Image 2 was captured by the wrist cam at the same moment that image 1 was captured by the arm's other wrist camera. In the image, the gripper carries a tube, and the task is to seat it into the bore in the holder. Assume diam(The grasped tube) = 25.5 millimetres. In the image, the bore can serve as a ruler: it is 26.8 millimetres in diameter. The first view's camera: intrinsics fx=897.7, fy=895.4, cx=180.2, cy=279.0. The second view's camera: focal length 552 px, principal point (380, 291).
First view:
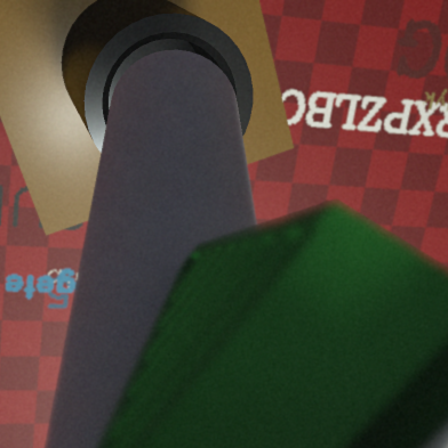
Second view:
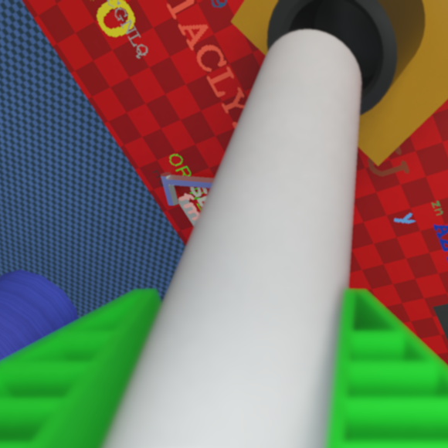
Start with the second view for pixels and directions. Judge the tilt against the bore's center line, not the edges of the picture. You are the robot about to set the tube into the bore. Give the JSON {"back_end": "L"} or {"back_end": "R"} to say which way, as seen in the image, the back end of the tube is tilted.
{"back_end": "R"}
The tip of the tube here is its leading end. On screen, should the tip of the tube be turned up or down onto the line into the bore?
down
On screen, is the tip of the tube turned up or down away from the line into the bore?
up
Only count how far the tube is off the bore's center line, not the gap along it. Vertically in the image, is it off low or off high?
Low
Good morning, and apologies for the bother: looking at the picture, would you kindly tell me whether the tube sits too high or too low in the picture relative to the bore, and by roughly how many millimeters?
Too low, by 3 mm
